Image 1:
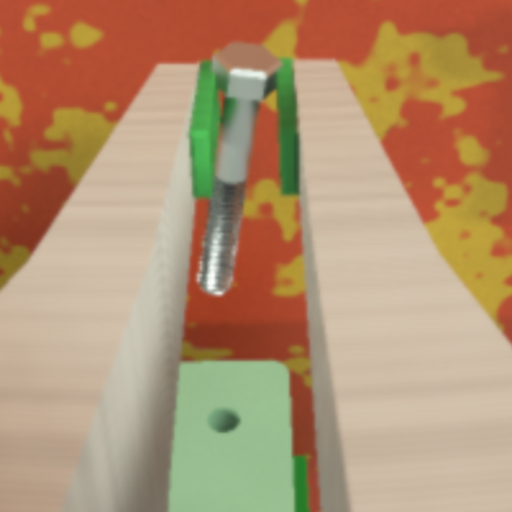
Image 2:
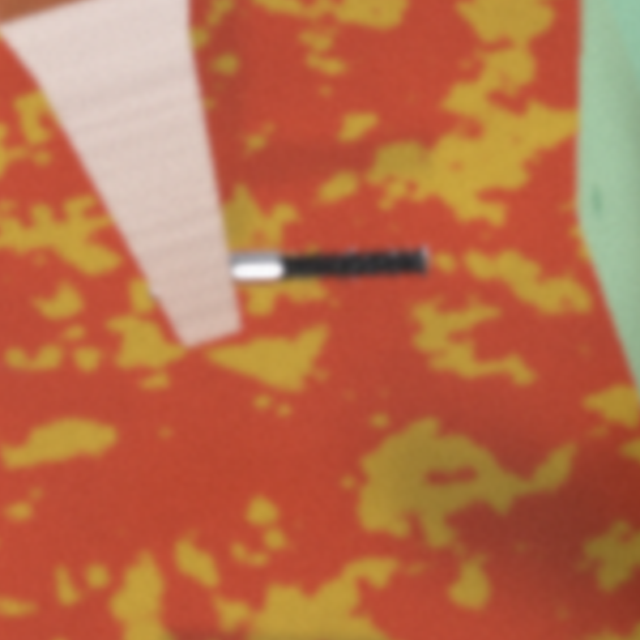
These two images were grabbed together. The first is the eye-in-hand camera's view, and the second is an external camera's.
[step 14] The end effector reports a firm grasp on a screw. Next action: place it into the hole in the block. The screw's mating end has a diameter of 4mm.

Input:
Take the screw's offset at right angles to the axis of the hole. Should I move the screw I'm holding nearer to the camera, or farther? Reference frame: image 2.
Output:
I should move it nearer.

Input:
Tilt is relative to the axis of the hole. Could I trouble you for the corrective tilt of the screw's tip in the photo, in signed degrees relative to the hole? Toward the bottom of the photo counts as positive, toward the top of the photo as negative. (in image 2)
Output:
-7.1°

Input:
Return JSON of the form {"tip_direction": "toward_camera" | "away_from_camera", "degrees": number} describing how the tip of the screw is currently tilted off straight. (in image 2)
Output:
{"tip_direction": "toward_camera", "degrees": 6.6}

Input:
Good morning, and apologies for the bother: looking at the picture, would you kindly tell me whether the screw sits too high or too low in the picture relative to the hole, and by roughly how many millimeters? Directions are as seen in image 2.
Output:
Too low, by 3.5 mm
